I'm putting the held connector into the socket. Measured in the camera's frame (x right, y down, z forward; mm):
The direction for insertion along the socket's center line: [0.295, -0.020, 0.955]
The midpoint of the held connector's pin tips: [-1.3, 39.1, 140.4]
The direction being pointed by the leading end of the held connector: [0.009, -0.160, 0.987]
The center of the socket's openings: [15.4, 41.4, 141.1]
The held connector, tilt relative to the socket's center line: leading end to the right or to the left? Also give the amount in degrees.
16 degrees left

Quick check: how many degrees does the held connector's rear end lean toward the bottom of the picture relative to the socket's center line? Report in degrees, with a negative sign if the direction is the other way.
+8

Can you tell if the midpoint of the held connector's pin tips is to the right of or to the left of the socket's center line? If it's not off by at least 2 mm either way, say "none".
left
